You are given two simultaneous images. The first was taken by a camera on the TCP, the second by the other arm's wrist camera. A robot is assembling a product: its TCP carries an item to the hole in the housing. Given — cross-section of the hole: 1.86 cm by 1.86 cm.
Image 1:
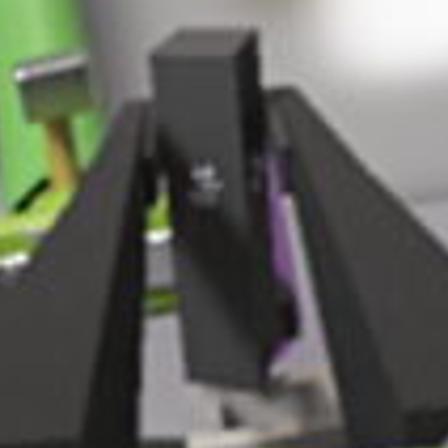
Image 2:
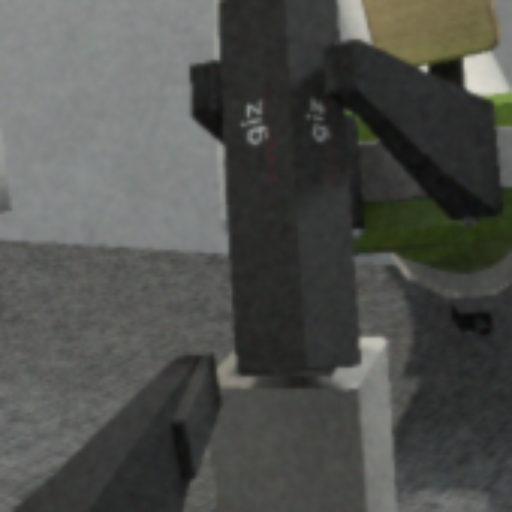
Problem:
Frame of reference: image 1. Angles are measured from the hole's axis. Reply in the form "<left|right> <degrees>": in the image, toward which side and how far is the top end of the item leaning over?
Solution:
right 4

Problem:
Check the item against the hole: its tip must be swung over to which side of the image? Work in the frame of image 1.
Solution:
Right

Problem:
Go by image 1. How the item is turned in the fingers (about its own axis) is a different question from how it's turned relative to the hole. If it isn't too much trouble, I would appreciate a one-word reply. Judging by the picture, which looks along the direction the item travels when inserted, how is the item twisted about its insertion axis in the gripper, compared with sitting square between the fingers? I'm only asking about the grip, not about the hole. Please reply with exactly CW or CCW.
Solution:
CW

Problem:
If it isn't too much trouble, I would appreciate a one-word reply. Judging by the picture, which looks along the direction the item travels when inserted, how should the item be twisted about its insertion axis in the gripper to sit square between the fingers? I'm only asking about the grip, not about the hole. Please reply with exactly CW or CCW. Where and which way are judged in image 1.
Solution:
CCW

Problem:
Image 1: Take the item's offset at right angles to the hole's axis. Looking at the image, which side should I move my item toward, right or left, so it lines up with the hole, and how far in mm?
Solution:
Right, 5.1 mm

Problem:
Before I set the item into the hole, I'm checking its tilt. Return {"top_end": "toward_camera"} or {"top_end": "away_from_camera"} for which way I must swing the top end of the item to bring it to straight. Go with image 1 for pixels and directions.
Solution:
{"top_end": "away_from_camera"}

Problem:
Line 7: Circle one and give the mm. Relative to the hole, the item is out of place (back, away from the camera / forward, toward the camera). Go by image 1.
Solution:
Back, away from the camera, 15.6 mm

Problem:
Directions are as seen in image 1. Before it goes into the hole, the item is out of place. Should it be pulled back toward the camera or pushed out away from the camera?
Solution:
Pulled back

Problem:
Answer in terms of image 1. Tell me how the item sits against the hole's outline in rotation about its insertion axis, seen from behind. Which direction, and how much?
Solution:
Clockwise, 22 degrees

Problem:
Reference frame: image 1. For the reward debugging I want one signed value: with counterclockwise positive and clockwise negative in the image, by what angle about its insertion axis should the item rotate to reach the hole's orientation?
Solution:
22°

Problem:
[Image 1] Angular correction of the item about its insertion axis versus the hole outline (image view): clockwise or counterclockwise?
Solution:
counterclockwise
